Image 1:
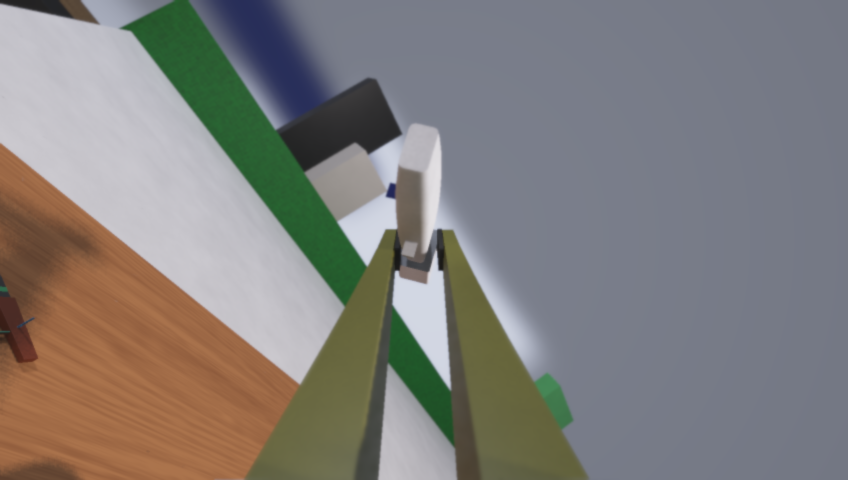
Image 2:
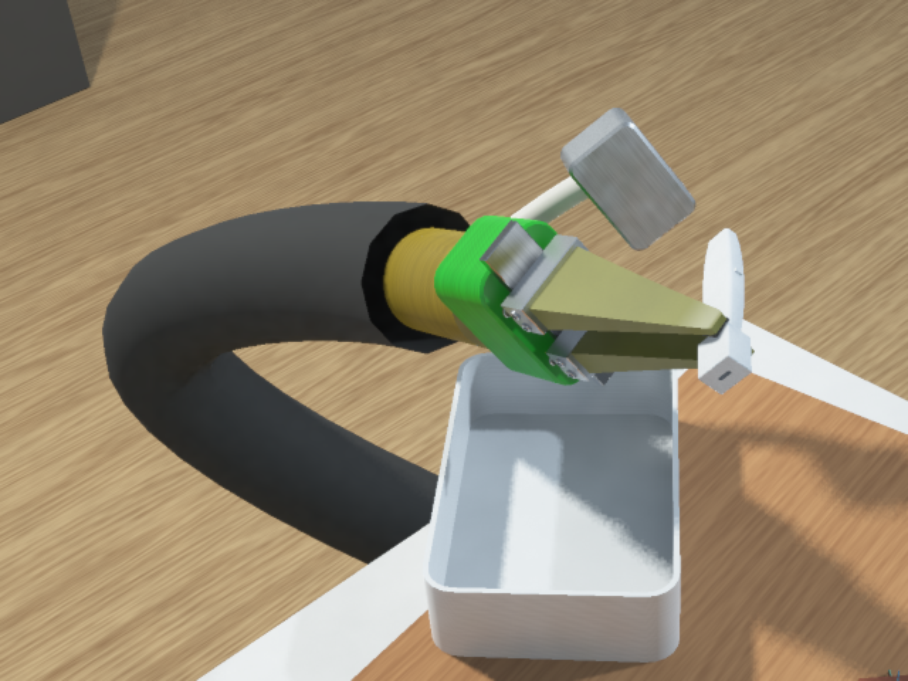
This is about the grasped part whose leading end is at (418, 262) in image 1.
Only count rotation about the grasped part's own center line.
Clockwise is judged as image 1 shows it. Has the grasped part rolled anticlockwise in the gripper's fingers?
No
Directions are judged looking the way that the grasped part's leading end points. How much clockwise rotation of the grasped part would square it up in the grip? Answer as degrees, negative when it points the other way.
-14
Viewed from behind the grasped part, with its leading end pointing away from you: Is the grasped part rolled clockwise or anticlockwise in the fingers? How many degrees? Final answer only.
Clockwise, 14°
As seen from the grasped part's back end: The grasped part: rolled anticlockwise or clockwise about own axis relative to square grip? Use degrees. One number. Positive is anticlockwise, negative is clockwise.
-14
